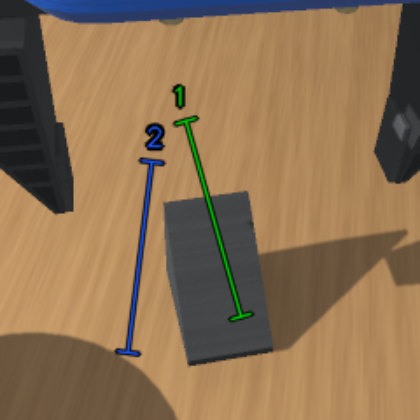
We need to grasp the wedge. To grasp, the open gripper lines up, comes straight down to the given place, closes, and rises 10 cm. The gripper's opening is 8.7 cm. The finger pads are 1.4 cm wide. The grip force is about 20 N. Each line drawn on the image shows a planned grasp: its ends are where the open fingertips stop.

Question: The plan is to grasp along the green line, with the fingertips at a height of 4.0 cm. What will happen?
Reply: The fingers miss it, and close on air.
